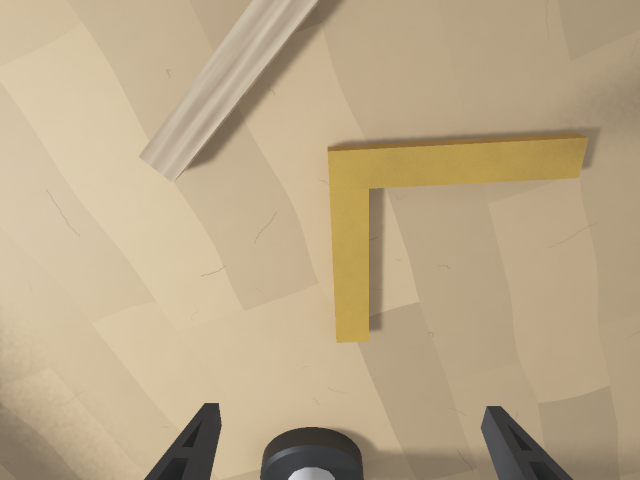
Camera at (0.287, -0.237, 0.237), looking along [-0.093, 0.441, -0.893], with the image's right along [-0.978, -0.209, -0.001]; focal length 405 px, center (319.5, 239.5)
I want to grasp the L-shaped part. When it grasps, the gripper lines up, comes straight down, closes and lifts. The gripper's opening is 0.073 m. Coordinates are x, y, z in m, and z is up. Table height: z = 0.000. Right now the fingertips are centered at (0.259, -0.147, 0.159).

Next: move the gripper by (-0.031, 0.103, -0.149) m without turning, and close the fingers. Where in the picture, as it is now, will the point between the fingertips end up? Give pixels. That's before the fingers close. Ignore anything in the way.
(344, 345)

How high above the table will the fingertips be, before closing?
0.009 m

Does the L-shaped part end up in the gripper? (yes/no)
no
